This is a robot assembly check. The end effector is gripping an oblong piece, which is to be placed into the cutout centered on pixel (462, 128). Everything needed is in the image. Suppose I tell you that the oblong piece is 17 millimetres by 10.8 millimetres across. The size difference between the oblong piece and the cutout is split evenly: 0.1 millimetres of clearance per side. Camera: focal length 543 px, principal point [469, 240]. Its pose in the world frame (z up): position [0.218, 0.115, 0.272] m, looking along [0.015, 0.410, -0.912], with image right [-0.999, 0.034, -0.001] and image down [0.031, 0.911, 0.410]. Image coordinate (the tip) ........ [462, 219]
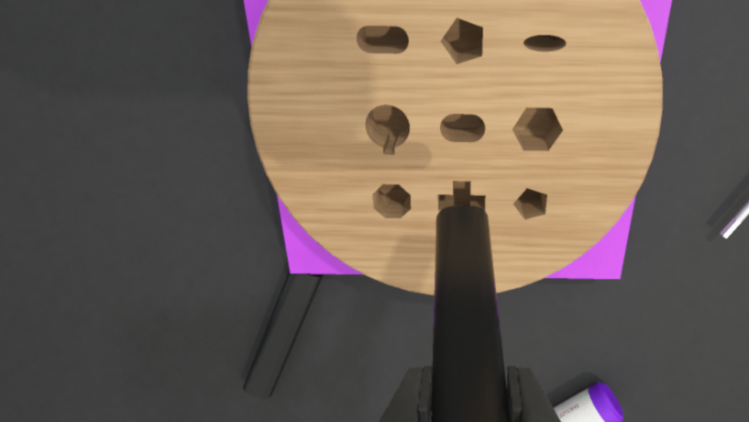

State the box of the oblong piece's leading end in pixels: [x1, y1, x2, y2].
[436, 205, 487, 233]
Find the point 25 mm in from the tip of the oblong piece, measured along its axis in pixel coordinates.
[464, 269]
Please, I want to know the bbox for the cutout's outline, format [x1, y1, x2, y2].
[440, 113, 485, 142]
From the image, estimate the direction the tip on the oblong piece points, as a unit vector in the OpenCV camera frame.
[-0.04, -0.60, 0.80]
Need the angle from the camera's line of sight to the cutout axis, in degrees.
17.9
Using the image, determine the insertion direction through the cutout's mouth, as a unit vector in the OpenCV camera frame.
[0.00, -0.49, 0.87]
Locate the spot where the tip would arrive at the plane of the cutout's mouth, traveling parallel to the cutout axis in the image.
[463, 169]
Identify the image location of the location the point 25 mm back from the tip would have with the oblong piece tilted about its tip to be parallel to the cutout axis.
[460, 260]
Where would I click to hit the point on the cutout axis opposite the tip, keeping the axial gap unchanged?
[460, 171]
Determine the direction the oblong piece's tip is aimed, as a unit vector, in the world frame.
[0.03, -0.22, -0.97]
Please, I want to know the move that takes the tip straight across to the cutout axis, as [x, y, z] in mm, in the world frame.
[-0.2, -16.6, 1.5]
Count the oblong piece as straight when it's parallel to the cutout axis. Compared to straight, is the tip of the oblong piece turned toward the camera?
Yes
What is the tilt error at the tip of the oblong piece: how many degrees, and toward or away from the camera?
7.3° toward the camera
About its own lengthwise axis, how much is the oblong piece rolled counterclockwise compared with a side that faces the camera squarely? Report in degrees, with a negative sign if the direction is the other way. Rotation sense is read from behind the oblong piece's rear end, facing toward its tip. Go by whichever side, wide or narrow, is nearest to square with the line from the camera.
-1.6
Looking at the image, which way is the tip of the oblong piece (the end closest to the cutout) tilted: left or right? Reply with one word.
left
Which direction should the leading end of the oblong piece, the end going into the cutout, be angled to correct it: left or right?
right
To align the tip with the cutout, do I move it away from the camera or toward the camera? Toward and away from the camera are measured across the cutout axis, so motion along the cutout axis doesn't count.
toward
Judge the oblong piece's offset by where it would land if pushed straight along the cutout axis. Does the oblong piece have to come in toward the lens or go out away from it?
in
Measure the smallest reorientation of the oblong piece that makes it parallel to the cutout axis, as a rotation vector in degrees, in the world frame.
[8, 2, 0]
